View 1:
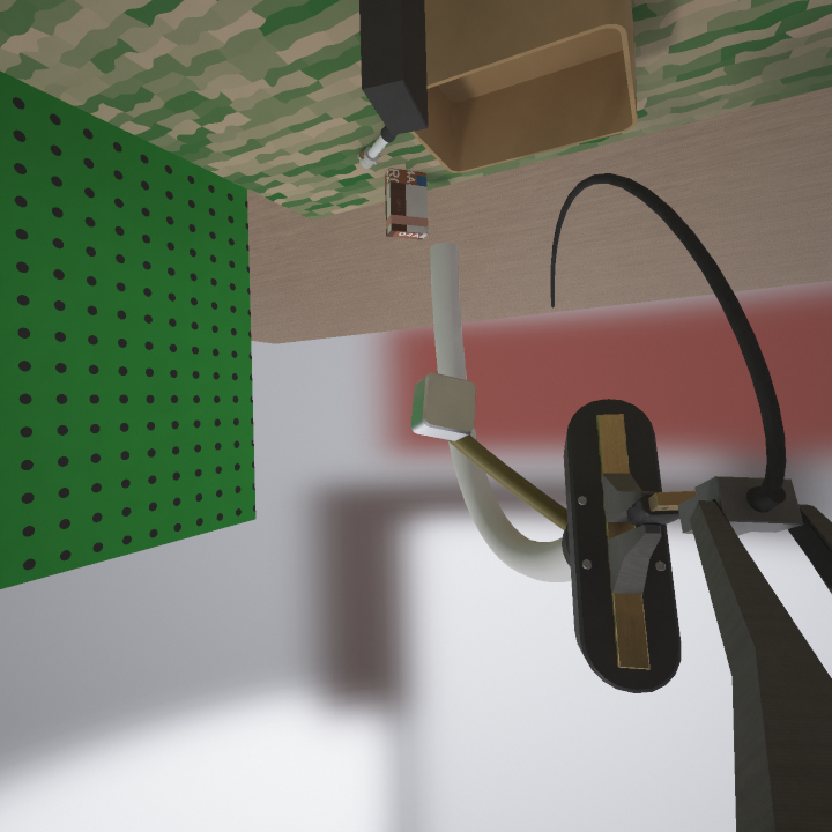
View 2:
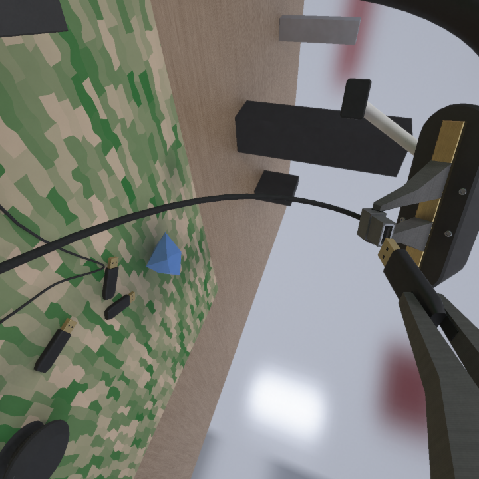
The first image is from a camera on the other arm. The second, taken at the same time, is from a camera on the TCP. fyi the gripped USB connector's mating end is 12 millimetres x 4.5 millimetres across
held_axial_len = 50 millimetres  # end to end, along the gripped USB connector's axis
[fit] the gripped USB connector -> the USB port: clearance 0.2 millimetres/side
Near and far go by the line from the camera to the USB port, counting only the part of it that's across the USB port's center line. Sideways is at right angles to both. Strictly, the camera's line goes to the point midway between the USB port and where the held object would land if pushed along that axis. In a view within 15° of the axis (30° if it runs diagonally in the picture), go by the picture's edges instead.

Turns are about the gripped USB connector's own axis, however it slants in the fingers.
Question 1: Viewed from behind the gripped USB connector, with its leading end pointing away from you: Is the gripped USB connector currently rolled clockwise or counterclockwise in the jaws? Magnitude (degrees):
Clockwise, 3°
